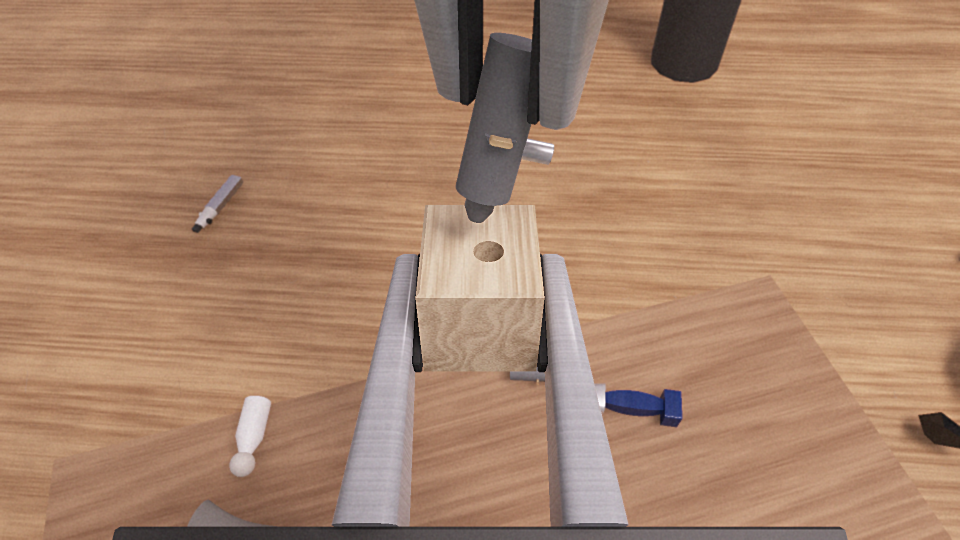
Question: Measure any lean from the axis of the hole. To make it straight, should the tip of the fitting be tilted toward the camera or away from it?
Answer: The tip should be tilted 12° away from the camera.
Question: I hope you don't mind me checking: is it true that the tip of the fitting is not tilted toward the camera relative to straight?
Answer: No
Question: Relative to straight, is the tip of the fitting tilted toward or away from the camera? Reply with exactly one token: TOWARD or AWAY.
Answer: TOWARD
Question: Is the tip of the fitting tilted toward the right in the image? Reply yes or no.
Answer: no
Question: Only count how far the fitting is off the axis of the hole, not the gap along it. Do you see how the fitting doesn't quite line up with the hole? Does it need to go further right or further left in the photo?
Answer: It needs to go further right.
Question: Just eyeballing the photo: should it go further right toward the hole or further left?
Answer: It should go further right.
